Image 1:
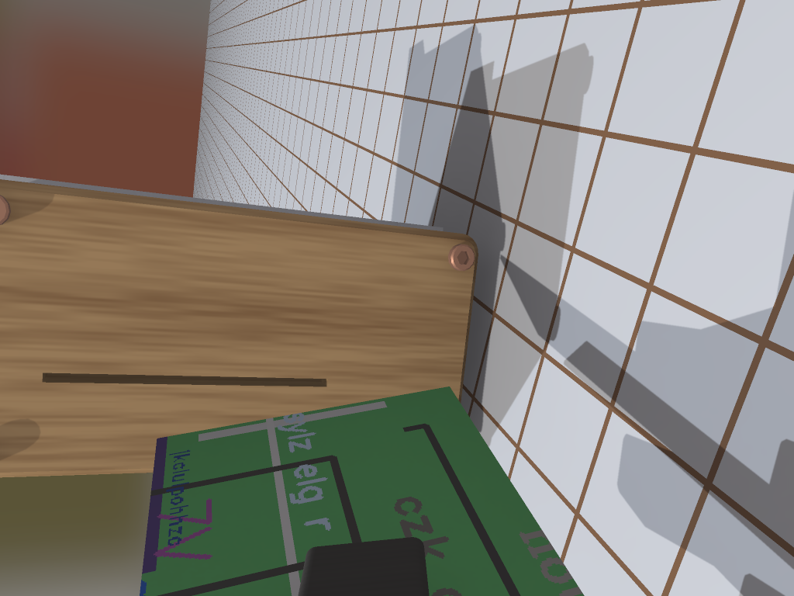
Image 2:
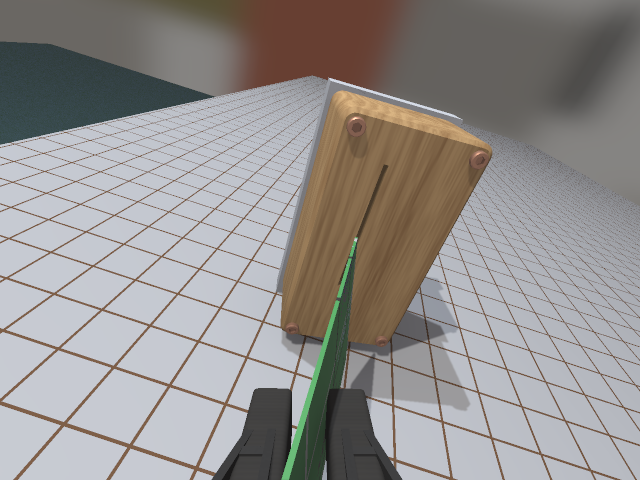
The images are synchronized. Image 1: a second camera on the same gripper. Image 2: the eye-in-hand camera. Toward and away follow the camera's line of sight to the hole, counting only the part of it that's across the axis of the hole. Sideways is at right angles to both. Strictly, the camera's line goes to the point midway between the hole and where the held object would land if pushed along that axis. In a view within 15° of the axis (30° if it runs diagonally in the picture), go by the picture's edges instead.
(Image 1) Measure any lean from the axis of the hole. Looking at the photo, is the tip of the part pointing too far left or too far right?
It's pointing too far right.
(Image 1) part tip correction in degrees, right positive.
-11.1
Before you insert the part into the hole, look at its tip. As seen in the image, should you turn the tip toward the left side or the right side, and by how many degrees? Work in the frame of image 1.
The left side, 11.1 degrees
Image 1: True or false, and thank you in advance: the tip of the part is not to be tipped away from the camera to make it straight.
False
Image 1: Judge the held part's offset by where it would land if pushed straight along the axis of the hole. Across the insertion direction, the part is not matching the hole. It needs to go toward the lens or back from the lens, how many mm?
Toward the lens, 10.6 mm.
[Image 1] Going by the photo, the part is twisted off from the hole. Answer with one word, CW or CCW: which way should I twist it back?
CW
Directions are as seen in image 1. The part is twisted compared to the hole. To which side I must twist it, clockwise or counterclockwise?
Clockwise
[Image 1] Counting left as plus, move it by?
16.0 mm
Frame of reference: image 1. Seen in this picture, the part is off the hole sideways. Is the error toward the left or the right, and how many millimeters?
Toward the right, 16.0 mm
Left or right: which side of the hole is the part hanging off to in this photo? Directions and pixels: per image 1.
right
